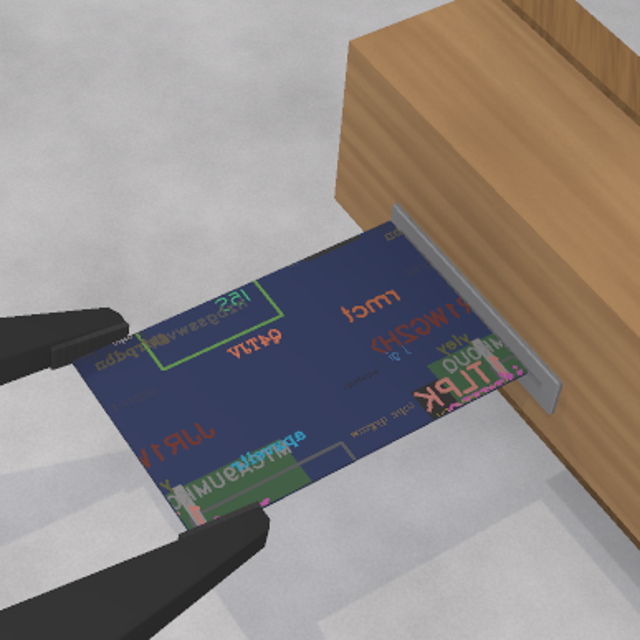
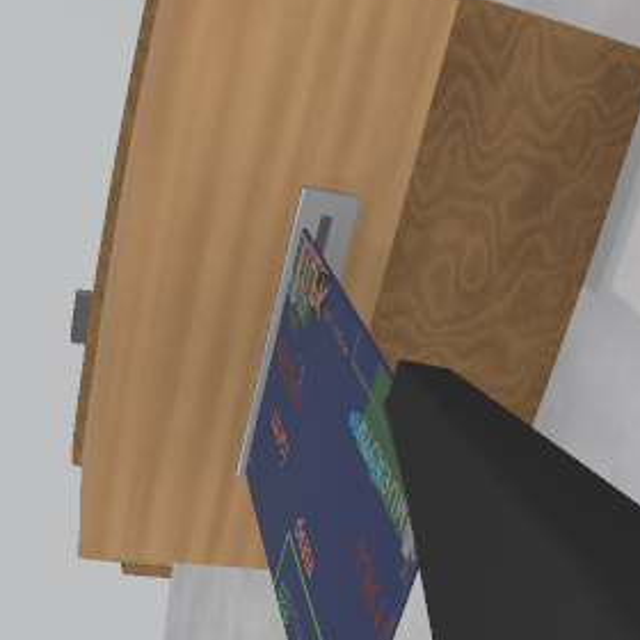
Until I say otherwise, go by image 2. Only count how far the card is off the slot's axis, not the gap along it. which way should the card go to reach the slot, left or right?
right

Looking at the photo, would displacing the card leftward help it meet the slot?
No
